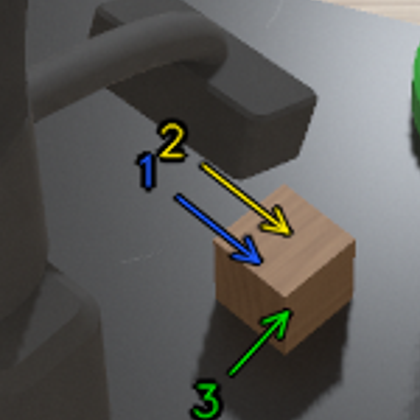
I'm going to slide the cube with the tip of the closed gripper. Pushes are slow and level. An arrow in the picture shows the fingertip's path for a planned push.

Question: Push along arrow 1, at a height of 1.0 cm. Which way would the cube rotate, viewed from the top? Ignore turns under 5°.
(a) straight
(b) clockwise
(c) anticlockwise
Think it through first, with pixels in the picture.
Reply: The push goes from (178, 197) to (257, 261).
In the picture, it goes mostly right.
The center of mass is at (284, 269). Projected to the push's height, it's at (284, 282).
The push's line passes through the center of mass.
Pushing right, through the center of mass, slides it with almost no turn.
Answer: a
